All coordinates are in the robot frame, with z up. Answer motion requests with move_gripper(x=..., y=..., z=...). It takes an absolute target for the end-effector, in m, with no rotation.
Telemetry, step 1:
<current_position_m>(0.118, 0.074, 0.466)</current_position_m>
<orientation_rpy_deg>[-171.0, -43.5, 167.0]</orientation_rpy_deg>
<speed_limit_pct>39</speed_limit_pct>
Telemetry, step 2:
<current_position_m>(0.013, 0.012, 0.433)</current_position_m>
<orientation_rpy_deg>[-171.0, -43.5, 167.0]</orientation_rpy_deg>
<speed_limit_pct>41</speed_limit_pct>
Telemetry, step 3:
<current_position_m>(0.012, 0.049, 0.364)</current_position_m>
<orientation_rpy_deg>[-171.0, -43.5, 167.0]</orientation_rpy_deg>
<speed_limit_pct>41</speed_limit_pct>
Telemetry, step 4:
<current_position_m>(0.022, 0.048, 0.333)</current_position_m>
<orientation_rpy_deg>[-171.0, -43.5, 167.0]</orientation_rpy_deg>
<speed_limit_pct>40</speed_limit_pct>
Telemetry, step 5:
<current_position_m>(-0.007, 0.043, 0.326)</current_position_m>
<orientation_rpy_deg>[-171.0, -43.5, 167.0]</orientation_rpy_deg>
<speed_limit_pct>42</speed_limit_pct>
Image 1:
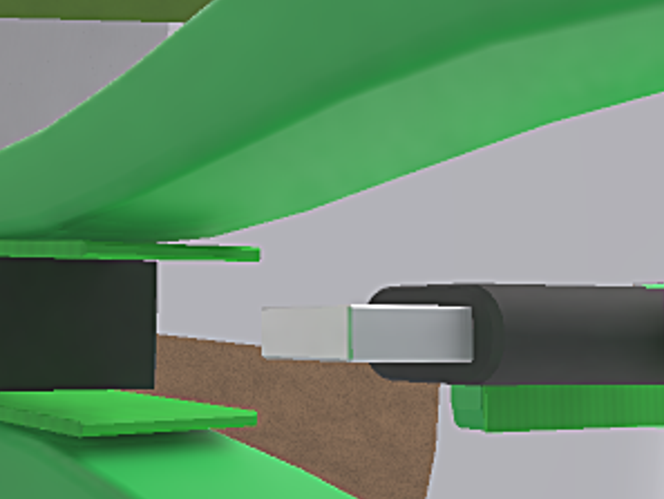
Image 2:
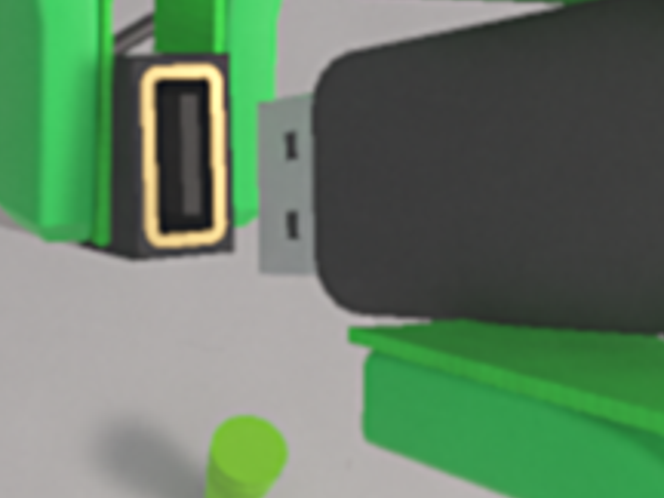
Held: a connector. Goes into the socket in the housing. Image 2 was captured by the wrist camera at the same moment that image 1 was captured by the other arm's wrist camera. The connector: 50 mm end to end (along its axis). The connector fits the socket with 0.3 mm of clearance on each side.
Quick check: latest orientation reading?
[-171.0, -43.5, 167.0]
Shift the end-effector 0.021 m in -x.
move_gripper(x=-0.028, y=0.043, z=0.326)
